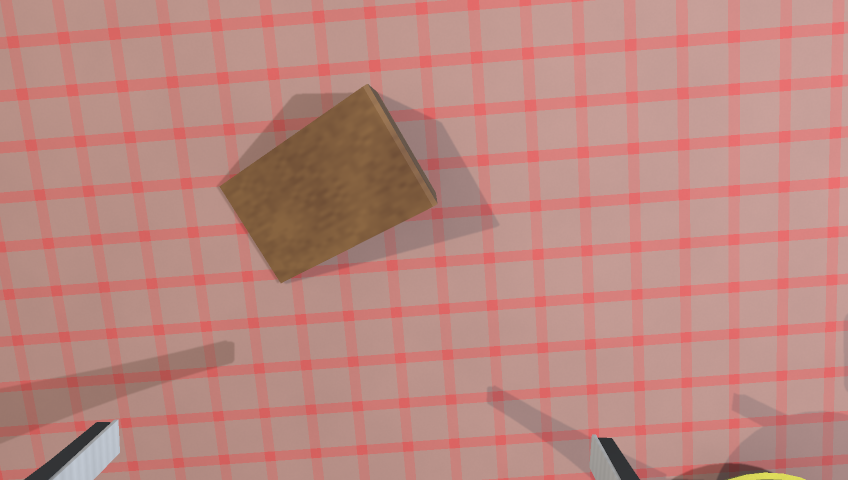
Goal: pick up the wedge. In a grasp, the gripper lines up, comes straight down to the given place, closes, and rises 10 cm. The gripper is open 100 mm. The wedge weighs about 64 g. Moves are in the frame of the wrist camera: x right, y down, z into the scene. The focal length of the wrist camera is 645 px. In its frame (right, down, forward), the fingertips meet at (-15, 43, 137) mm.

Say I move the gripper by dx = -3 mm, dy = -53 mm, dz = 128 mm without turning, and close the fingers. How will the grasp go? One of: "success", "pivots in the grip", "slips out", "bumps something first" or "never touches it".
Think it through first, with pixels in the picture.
Open fingertips: (260, 211) and (503, 219)
Their height above the table: 25 mm
Way in: clear.
The fingers overlap it by 19 mm from their tips.
They meet a corner or a slope.
That's too steep for friction to hold.
Answer: slips out

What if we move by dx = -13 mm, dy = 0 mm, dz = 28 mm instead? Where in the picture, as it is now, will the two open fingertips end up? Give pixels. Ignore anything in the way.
(120, 402) and (510, 414)
